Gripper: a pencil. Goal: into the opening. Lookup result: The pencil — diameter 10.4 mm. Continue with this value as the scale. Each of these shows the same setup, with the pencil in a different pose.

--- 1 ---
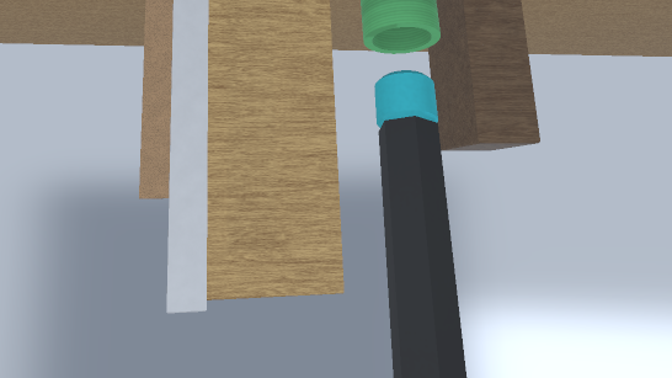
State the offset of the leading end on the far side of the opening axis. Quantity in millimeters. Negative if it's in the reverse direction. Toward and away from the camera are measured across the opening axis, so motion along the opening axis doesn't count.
-1.6

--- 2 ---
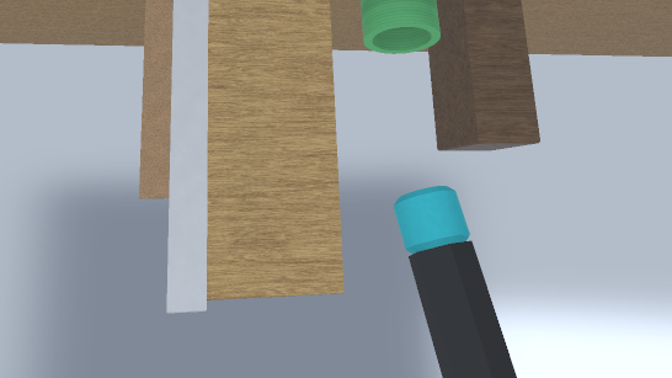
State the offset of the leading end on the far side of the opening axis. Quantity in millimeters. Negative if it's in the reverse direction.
-1.6

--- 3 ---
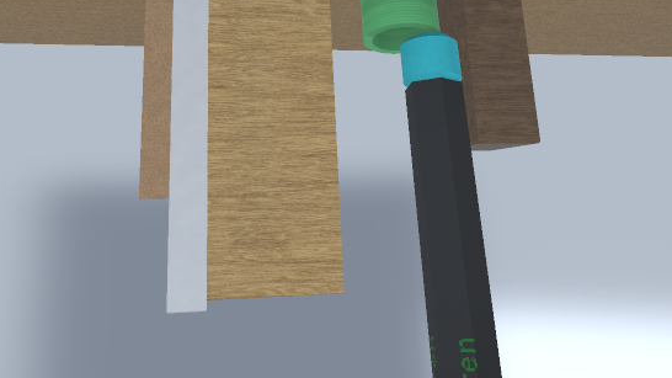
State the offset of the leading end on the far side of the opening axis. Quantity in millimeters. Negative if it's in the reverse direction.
1.6

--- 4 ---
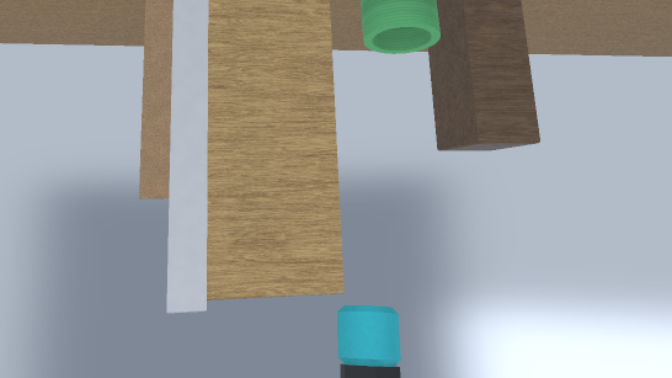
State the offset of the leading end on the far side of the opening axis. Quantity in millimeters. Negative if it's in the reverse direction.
9.5

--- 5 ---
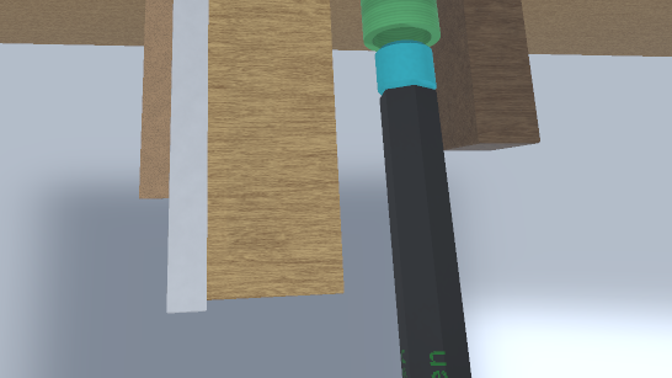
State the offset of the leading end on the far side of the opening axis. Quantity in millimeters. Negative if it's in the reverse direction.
0.0

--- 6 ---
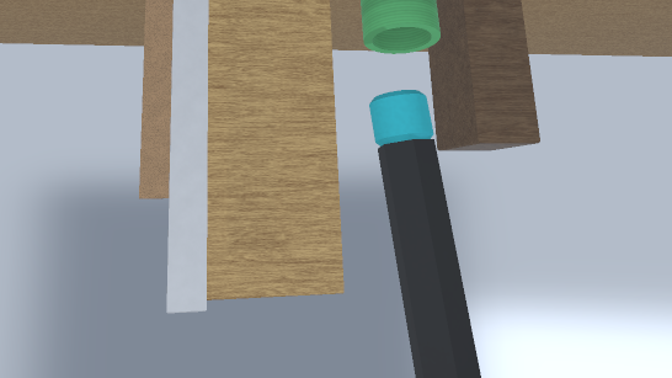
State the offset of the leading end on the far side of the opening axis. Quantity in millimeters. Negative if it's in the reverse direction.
1.7

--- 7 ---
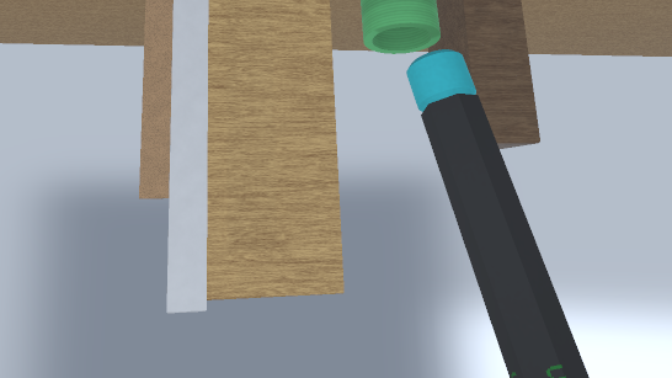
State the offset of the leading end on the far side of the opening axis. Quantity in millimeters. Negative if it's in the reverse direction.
-0.2

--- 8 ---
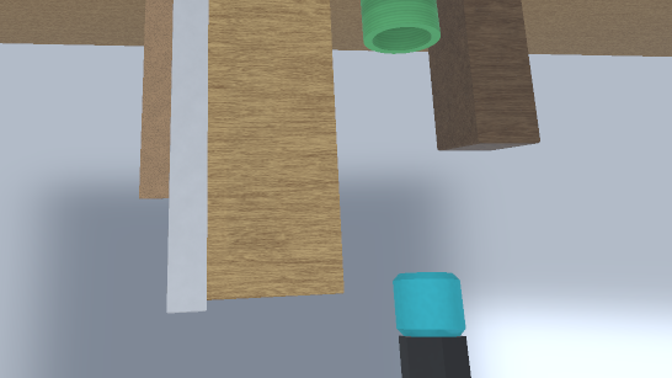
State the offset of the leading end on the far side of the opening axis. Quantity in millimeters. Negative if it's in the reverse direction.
0.0
